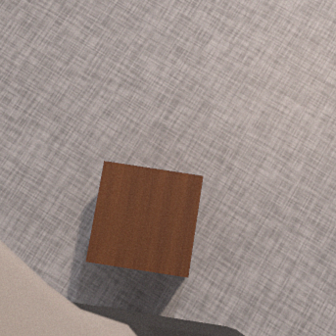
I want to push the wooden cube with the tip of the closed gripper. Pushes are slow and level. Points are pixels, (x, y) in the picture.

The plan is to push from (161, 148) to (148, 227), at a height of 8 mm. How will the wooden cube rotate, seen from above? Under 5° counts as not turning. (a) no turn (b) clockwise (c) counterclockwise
a

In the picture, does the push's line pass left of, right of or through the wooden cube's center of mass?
Through it

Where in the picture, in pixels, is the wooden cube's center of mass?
(147, 222)

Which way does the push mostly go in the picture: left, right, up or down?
down
